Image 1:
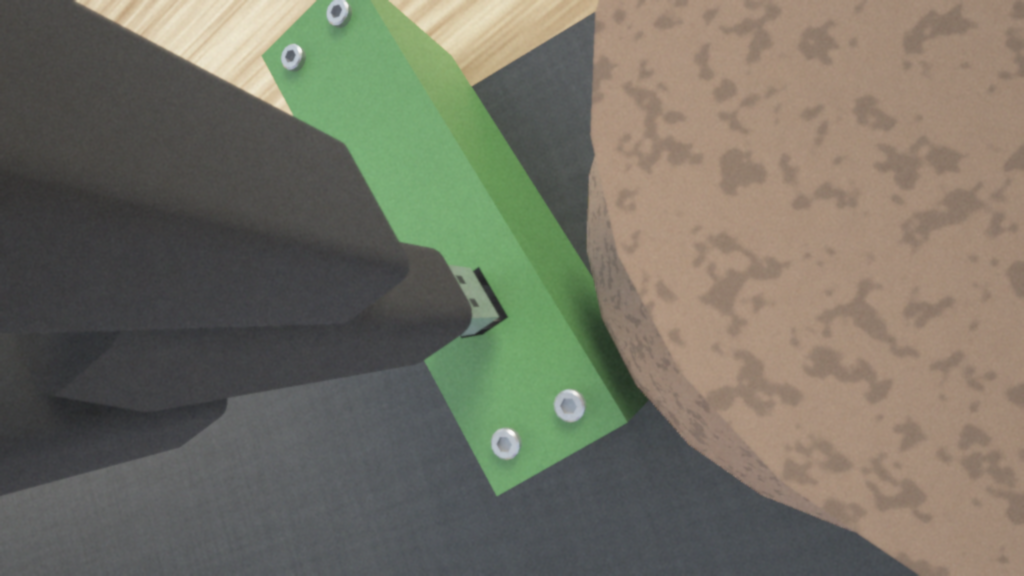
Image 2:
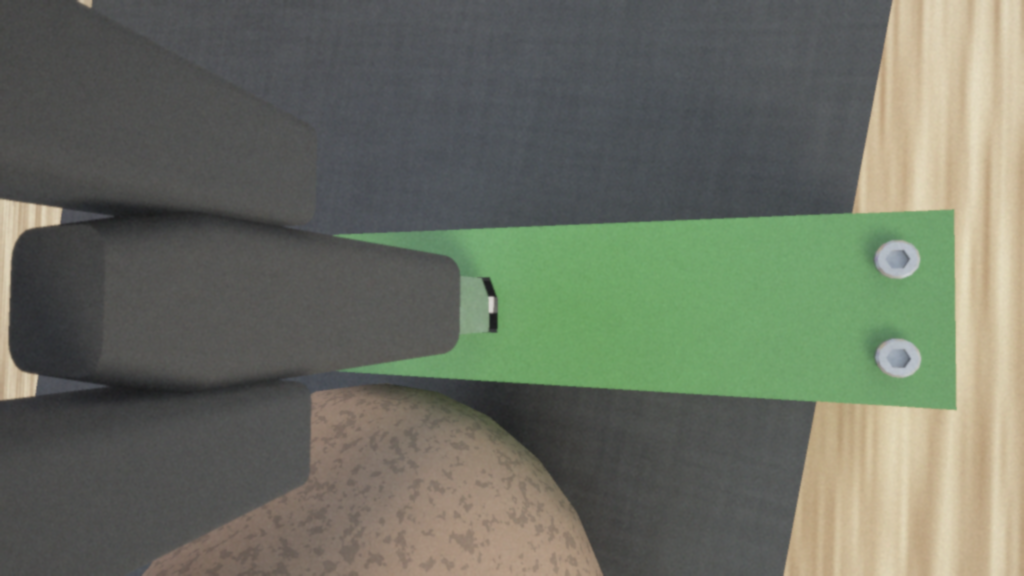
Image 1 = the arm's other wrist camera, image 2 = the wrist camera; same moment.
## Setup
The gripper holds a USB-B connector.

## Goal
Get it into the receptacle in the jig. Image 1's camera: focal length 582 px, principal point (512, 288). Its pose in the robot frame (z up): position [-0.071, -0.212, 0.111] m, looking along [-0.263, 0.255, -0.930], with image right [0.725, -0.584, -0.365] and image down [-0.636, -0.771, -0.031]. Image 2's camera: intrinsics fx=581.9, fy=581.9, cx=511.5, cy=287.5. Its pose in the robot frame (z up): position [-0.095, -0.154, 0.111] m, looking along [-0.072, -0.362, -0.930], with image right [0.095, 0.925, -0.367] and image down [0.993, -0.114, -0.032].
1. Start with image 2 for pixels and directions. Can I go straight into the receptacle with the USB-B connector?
Yes. It's lined up and straight, so slide it straight in.
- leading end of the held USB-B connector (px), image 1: (465, 306)
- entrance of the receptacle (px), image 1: (472, 306)
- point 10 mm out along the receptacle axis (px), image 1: (438, 306)
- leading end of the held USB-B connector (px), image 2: (463, 304)
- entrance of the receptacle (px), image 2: (470, 304)
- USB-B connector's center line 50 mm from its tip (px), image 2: (90, 300)
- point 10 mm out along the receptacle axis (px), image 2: (436, 304)
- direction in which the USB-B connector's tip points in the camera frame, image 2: [0.37, 0.03, 0.93]
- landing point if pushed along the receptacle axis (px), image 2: (470, 304)
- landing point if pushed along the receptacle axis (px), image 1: (472, 306)
